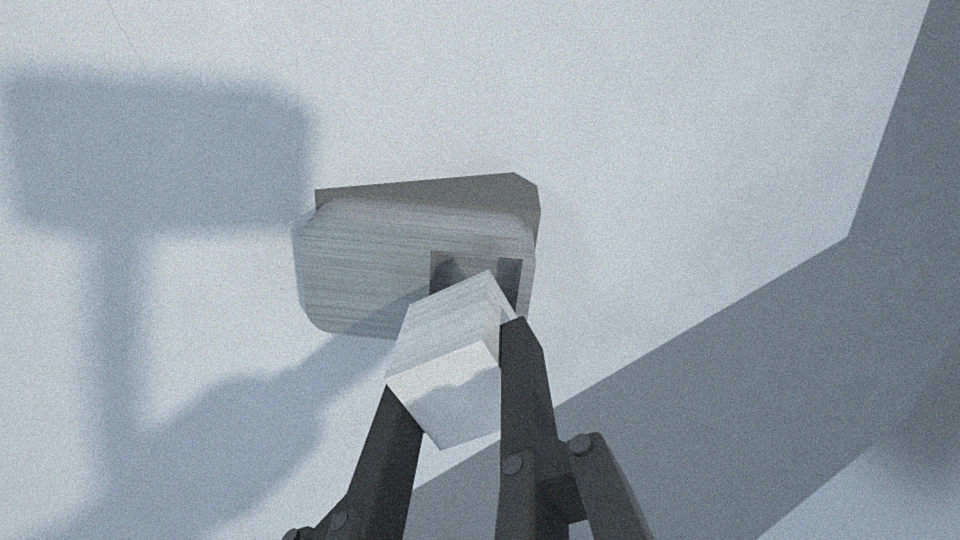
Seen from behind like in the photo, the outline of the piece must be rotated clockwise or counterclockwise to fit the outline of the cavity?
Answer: clockwise
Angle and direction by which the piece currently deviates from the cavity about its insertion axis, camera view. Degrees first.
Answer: 33° counterclockwise
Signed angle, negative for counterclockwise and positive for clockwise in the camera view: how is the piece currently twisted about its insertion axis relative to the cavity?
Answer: -33°
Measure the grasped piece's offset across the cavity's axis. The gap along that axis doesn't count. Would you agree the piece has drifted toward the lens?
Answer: No
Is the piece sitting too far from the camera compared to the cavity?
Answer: Yes
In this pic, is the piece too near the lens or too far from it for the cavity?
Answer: Too far
